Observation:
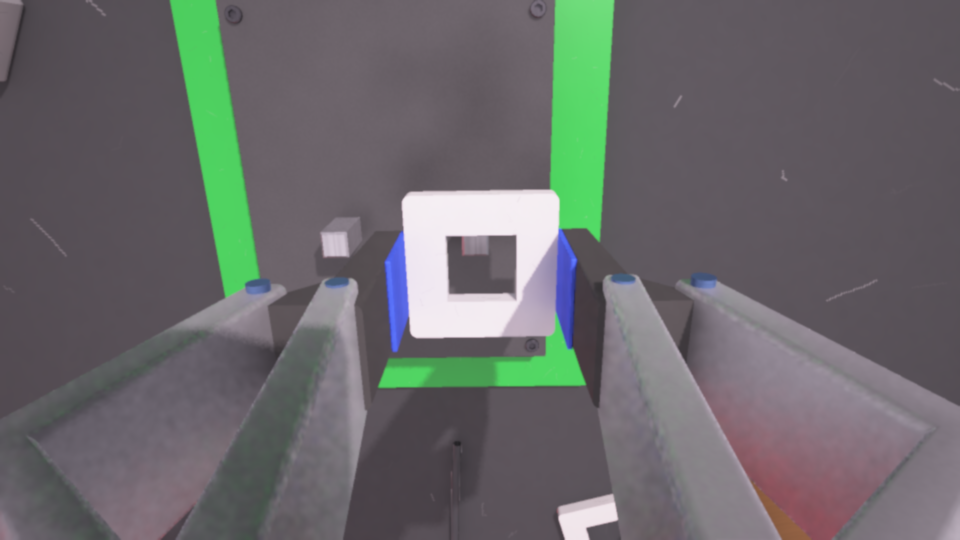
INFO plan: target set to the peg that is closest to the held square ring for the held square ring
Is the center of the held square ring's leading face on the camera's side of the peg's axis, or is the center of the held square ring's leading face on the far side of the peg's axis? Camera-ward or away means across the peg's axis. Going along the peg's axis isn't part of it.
Camera's side

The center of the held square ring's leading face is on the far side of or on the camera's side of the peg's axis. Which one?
Camera's side

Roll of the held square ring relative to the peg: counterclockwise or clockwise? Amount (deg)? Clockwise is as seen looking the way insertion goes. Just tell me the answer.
0°

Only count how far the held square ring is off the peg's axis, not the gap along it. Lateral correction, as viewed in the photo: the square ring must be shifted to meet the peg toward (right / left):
Left

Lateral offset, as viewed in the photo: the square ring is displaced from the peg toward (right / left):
Right

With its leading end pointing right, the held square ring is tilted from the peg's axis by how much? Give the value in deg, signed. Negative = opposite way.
0

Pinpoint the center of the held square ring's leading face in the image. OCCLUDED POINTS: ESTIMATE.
[481, 262]

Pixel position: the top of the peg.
[475, 243]

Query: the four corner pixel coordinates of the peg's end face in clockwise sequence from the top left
[464, 233], [486, 233], [486, 254], [464, 254]

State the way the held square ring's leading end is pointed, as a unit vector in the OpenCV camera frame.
[0.01, -0.34, 0.94]

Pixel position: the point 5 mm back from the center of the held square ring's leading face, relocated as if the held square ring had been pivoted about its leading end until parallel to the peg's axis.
[481, 268]

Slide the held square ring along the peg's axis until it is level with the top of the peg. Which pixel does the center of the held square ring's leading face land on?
[481, 239]

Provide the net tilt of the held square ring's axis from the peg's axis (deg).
0°
